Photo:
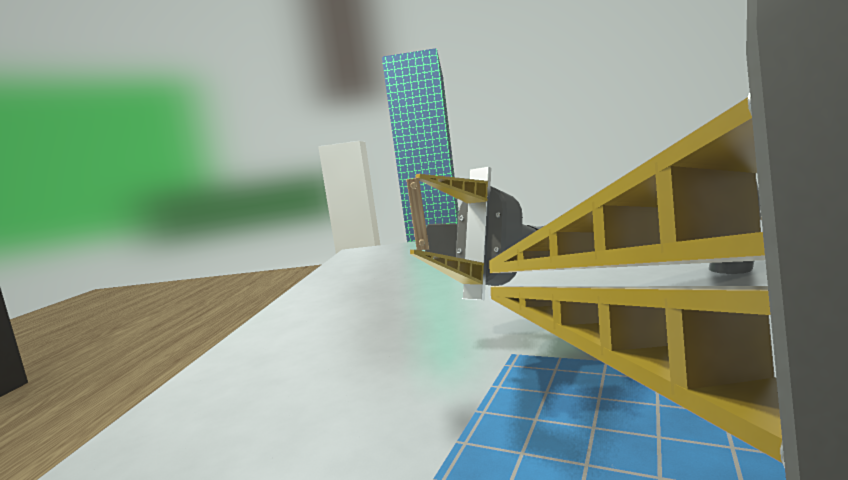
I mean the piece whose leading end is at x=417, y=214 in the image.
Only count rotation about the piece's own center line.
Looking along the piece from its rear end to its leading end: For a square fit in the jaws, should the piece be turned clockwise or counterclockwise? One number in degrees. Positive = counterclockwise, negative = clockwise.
13
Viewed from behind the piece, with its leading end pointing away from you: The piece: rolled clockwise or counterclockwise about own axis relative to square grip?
clockwise
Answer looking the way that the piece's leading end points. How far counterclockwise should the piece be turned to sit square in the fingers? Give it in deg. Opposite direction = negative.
13
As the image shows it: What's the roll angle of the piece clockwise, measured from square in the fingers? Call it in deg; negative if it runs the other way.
-13
